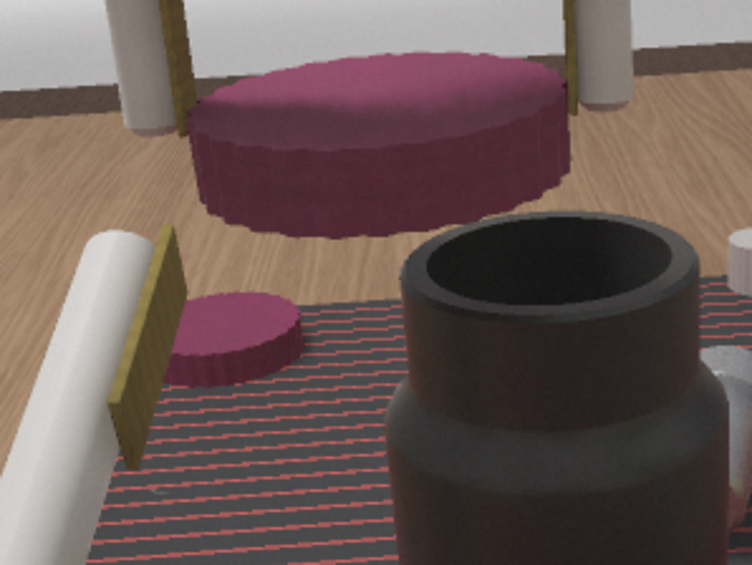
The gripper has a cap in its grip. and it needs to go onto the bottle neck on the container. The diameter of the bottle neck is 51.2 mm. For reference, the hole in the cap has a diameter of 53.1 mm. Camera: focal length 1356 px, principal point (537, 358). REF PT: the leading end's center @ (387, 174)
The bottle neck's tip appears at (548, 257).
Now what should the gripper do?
Move the cap 25 mm right and 11 mm farther from the camera. Then slide it straight on.
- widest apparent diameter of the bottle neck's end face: 288 px
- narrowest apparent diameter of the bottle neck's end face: 103 px
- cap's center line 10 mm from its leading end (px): (380, 111)
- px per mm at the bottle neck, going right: 5.9
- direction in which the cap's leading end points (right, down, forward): [0.06, 0.90, 0.43]
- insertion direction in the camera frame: [0.05, 0.90, 0.42]
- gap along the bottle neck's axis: 20 mm
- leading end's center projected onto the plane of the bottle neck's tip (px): (399, 293)
